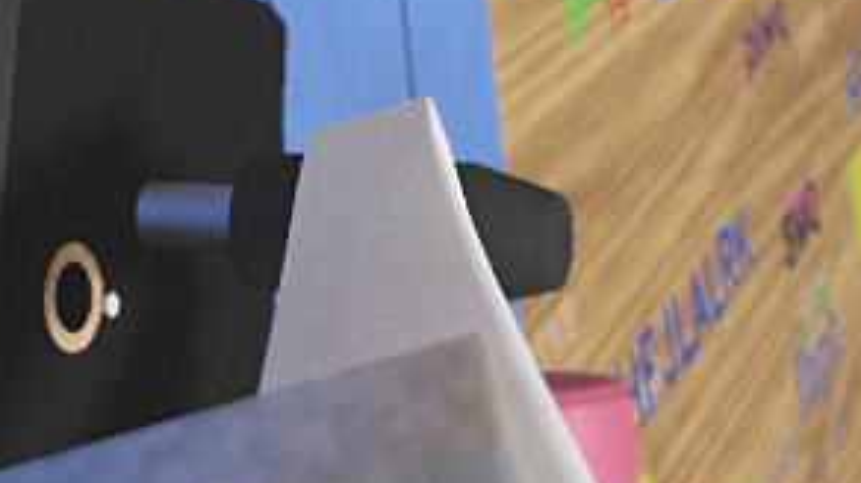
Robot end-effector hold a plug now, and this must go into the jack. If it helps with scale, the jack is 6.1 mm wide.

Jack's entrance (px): [73, 297]
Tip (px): [143, 212]
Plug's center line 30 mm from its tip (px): [472, 235]
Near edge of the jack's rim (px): [54, 297]
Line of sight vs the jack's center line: 57 degrees
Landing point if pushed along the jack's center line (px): [71, 213]
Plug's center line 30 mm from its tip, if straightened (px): [463, 208]
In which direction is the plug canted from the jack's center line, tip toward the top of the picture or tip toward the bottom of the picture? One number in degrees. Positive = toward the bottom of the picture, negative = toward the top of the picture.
-4
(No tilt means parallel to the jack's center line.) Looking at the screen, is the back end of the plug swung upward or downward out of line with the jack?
downward
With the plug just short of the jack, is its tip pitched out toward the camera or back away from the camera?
Out toward the camera
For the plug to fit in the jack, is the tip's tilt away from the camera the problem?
No
